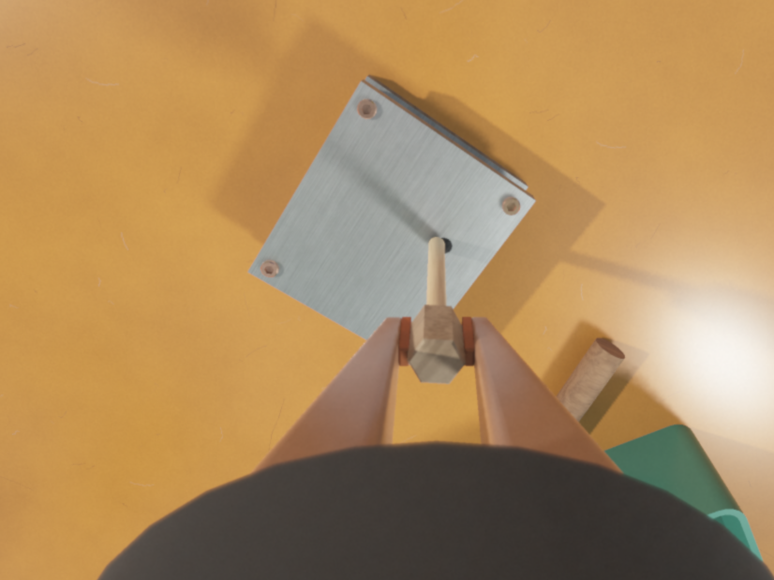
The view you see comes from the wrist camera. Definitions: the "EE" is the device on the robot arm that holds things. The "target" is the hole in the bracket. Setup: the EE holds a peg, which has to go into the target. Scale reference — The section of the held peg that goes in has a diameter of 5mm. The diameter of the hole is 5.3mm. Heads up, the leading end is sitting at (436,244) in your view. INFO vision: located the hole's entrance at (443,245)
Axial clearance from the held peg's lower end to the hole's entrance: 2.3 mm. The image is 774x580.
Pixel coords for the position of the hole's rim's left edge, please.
(435,246)

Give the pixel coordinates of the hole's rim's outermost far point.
(443,253)

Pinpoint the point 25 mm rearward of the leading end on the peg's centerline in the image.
(436,275)

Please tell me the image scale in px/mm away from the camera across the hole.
2.9

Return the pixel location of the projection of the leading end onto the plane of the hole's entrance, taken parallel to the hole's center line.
(436,242)

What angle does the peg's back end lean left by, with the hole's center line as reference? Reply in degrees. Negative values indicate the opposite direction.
0.0

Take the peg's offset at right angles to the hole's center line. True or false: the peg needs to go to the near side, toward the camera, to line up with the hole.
False

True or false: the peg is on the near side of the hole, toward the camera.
True
